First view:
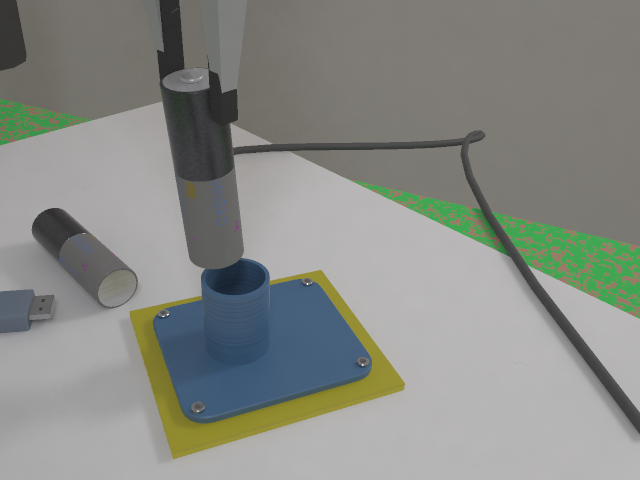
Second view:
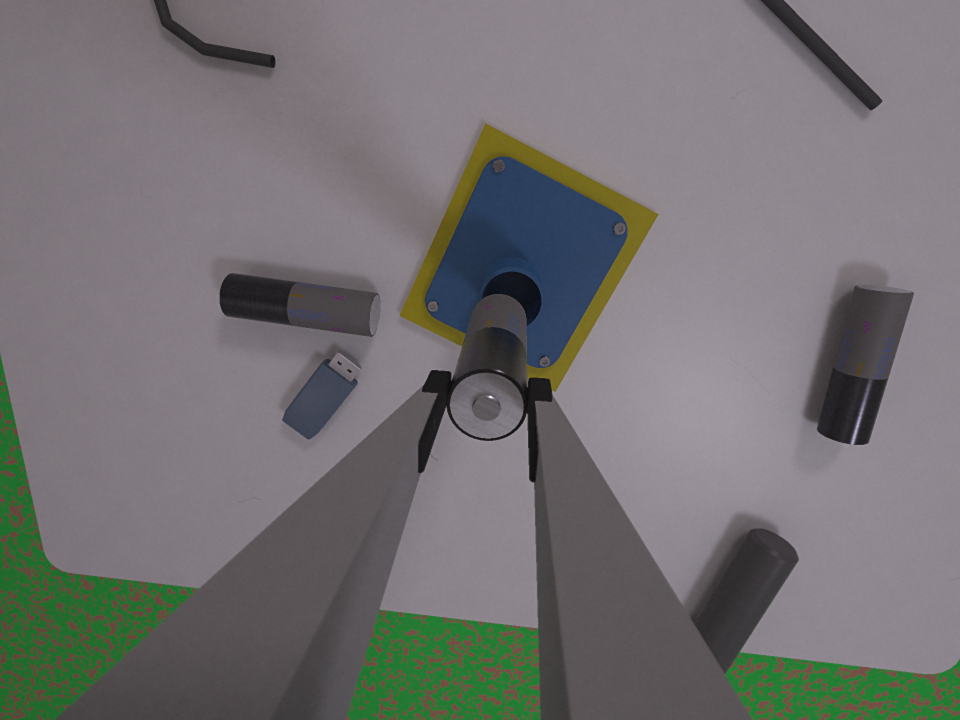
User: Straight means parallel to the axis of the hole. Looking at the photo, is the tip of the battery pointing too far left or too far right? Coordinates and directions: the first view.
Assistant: It's pointing too far right.

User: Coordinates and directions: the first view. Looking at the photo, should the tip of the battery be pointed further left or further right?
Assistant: It should be pointed further left.

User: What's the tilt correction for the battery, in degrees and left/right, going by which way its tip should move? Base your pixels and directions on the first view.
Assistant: 4° left

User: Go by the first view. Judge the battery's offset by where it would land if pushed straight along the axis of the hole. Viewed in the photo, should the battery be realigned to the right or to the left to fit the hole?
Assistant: Right

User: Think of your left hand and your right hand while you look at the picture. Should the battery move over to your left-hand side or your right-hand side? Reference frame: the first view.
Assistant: It should move over to the right-hand side.

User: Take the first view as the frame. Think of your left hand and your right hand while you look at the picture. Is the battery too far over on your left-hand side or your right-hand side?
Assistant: It's too far over on the left-hand side.

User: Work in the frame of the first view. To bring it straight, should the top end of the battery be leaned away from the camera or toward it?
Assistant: Lean it 3 degrees away from the camera.

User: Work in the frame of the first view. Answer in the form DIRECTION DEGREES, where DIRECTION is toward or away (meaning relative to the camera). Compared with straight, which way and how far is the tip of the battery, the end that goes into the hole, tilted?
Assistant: away 3
